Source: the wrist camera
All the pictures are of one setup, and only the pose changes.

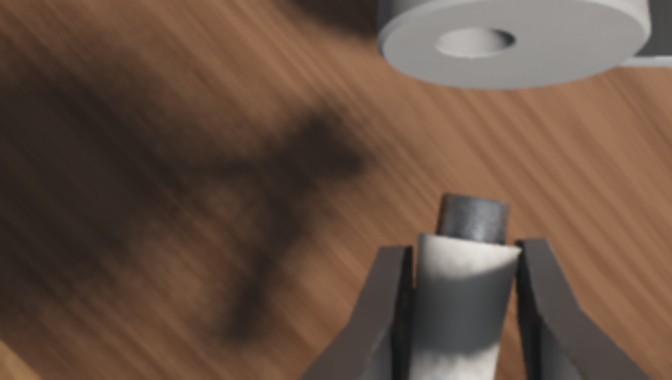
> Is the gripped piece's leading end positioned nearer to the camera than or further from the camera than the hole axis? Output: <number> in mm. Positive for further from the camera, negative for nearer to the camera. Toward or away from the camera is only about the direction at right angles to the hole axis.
+9.5

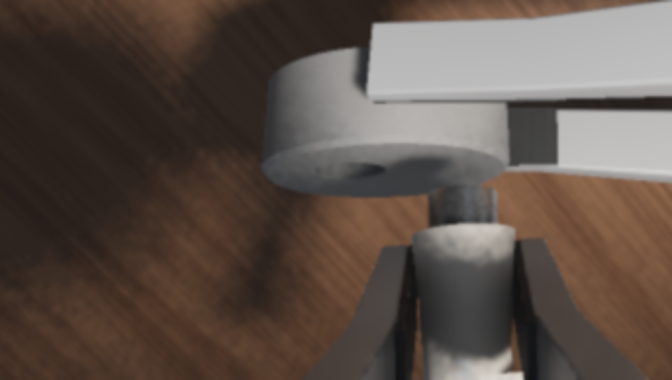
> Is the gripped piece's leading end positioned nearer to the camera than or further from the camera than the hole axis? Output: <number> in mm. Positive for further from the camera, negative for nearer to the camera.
-21.3

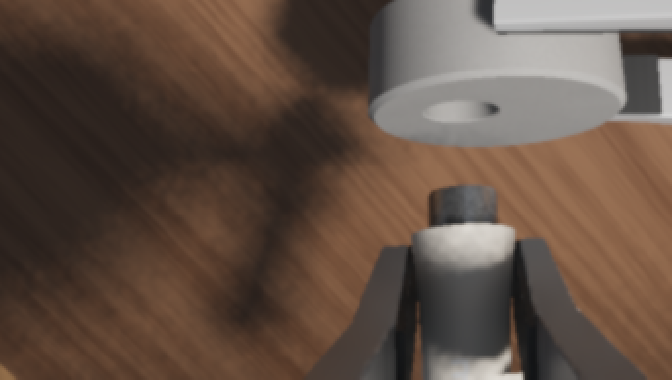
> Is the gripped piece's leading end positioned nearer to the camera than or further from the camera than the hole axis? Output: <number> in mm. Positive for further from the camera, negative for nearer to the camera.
-4.2

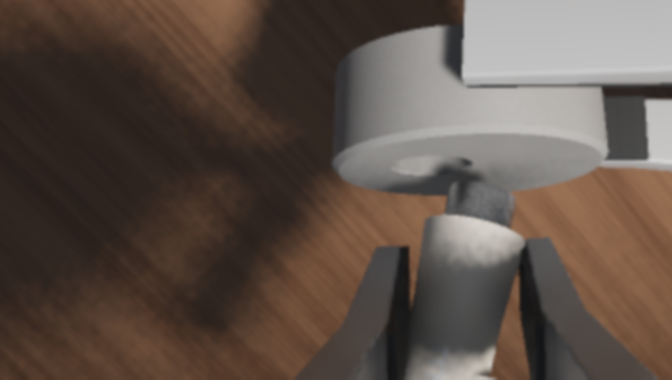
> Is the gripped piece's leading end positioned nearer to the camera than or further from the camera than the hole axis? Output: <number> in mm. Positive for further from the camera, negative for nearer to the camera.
+2.6

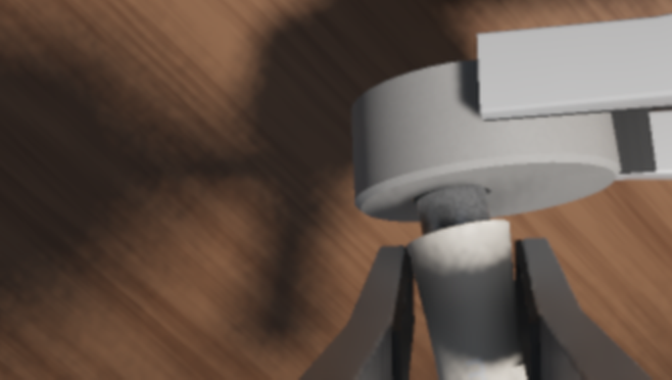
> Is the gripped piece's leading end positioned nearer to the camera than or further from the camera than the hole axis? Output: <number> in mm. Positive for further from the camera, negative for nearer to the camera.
-5.7

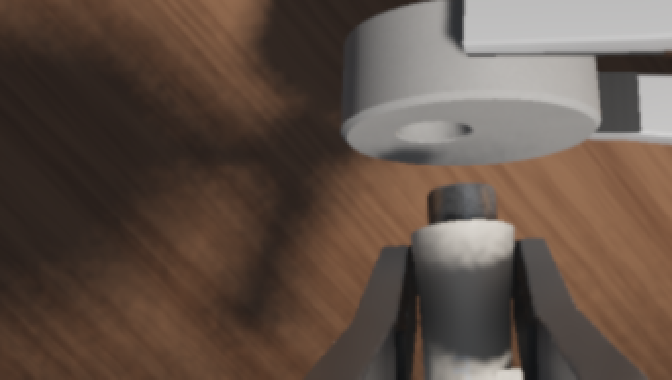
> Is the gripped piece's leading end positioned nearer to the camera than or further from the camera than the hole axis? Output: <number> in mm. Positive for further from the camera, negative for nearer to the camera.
-4.6

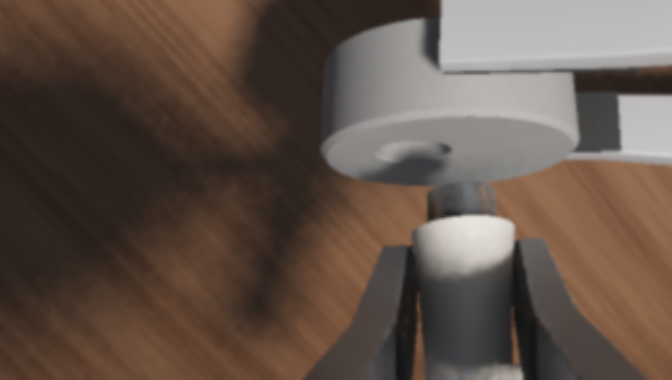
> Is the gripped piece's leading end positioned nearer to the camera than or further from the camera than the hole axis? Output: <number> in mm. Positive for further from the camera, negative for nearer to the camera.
-7.1

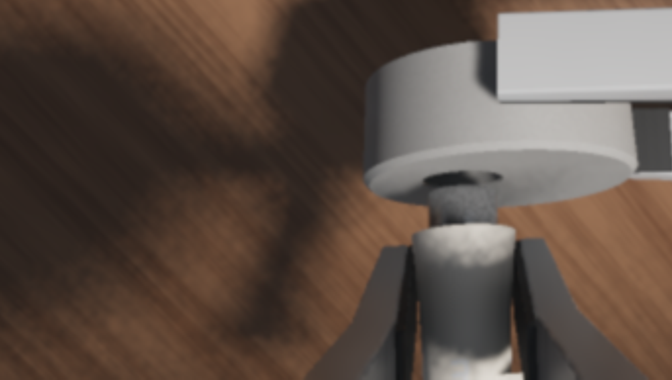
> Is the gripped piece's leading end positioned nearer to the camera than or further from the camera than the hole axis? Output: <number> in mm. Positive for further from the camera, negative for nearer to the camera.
0.0
